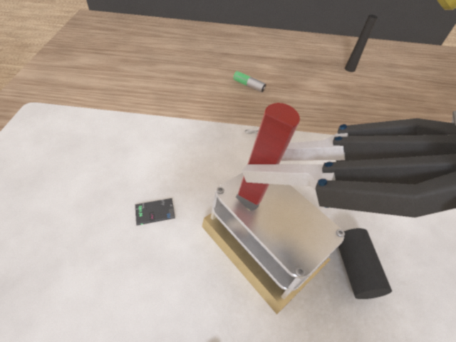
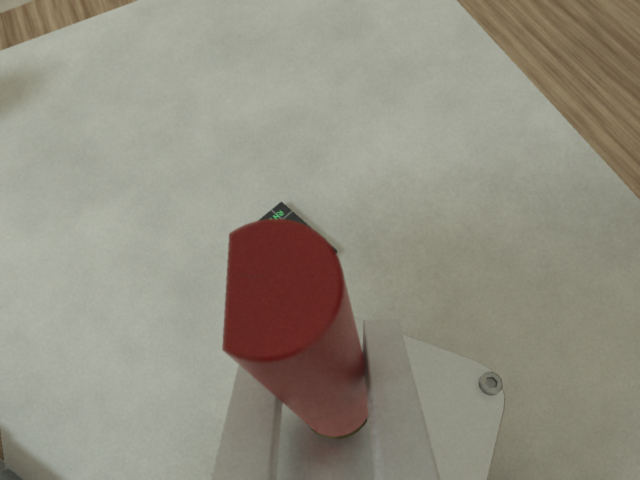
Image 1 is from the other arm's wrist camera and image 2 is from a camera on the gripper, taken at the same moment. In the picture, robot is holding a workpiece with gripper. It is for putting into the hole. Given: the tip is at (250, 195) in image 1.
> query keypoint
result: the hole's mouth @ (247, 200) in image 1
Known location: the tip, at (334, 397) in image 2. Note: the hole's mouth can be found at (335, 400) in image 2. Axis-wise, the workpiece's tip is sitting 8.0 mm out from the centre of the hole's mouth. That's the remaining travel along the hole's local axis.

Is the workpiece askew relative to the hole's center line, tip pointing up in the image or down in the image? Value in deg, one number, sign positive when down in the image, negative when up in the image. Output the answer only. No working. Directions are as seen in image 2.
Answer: -3.3

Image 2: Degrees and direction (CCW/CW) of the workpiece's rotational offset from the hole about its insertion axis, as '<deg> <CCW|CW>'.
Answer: 21.9 CCW

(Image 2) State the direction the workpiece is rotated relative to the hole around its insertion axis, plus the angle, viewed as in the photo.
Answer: counterclockwise, 21.9°

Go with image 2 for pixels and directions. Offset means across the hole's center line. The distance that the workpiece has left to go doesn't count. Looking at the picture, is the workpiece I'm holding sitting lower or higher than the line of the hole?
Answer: lower

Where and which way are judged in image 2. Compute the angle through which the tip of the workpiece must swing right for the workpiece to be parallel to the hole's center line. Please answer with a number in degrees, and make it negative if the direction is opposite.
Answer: -6.3

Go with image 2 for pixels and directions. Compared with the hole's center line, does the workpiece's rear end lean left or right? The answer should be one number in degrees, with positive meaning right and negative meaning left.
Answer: -6.3
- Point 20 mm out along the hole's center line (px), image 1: (252, 184)
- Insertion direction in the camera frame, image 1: [-0.15, 0.68, 0.72]
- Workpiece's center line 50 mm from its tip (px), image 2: (308, 352)
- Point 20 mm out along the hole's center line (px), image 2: (336, 383)
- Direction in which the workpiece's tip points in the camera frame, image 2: [0.12, 0.42, 0.90]
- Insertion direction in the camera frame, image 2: [0.01, 0.47, 0.88]
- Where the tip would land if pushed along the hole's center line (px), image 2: (334, 403)
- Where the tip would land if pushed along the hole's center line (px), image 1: (248, 201)

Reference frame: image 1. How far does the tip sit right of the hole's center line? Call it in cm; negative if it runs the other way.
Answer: 0.08

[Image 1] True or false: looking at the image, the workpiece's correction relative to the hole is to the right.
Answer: False
